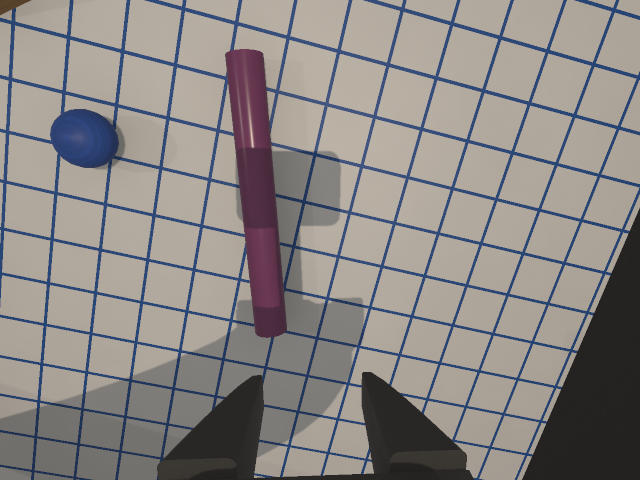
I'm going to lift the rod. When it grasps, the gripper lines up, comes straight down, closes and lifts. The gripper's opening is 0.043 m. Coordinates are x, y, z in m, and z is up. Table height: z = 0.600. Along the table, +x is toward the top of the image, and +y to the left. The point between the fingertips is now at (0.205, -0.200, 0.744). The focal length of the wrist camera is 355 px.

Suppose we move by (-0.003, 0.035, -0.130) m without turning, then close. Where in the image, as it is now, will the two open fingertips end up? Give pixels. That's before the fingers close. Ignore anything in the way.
(239, 291) and (293, 289)

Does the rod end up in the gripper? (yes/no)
yes
